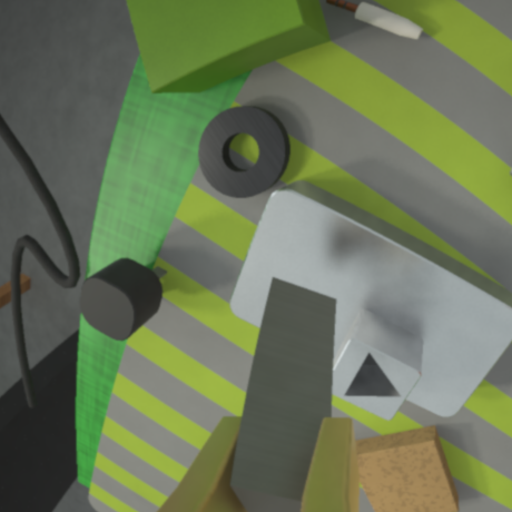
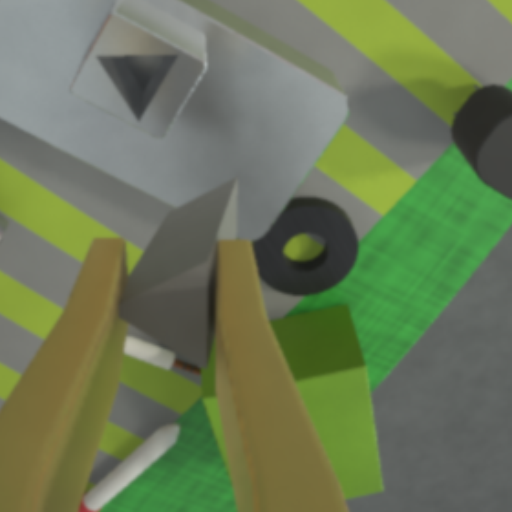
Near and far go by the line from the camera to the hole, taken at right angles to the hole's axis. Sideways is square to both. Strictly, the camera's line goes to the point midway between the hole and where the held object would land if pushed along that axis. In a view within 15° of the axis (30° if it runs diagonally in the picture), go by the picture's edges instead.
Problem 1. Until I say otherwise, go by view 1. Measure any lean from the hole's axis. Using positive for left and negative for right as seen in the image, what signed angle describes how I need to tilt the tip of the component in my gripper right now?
-13°

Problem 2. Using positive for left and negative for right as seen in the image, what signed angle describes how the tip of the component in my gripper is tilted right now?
13°

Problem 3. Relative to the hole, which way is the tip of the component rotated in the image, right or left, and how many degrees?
Left, 13 degrees

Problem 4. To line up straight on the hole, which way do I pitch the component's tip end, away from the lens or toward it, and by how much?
Away from the lens, 10°

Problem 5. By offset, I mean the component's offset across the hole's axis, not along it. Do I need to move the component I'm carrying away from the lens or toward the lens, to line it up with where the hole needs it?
I need to move it away from the lens.

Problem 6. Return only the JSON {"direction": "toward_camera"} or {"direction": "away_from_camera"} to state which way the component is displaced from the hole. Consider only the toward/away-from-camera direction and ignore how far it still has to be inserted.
{"direction": "toward_camera"}

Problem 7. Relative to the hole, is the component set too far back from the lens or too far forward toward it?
Too far forward toward the lens, 24.5 mm.

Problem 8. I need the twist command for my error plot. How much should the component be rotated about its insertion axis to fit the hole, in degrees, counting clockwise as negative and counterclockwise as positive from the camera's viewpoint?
-30°

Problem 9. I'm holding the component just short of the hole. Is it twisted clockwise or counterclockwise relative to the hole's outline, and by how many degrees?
Counterclockwise, 30 degrees.

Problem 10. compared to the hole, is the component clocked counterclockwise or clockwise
counterclockwise

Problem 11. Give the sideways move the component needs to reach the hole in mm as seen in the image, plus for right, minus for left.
+34.2 mm
